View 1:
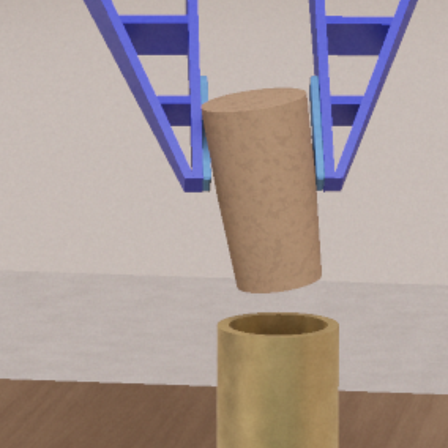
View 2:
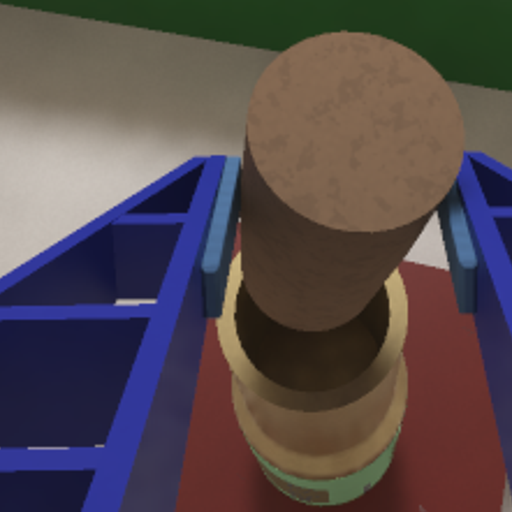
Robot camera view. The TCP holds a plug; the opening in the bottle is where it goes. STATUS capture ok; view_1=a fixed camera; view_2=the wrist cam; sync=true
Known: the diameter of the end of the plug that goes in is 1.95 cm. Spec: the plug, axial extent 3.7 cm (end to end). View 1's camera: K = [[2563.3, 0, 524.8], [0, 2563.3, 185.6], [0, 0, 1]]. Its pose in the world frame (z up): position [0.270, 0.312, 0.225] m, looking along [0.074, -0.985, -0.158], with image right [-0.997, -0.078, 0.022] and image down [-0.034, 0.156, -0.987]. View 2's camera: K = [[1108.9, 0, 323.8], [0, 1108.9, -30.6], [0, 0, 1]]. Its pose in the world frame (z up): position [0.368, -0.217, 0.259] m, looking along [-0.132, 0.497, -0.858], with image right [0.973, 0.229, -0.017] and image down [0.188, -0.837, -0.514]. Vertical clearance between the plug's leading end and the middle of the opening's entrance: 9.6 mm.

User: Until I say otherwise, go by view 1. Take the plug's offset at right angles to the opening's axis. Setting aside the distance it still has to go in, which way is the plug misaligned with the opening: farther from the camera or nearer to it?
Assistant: Nearer

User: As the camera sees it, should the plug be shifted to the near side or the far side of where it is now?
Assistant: the far side

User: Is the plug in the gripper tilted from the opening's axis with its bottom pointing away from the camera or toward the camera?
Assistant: away

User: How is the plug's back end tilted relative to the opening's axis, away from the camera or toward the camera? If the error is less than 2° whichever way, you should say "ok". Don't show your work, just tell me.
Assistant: toward
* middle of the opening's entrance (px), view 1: (278, 324)
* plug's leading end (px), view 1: (279, 280)
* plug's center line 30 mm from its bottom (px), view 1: (258, 133)
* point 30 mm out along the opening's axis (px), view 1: (279, 176)
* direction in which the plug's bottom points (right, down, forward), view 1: [0.11, 0.97, 0.23]
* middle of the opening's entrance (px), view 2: (312, 310)
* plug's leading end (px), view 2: (310, 260)
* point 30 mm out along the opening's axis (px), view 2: (304, 237)
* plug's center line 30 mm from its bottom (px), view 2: (346, 156)
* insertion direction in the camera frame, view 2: [0.02, 0.51, 0.86]
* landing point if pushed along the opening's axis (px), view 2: (312, 282)
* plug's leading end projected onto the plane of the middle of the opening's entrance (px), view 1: (279, 328)

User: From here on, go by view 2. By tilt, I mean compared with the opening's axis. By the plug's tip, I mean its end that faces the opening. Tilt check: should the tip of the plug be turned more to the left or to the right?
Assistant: right

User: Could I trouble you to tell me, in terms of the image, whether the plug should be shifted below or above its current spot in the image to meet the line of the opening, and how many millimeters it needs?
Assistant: Below, 3.5 mm
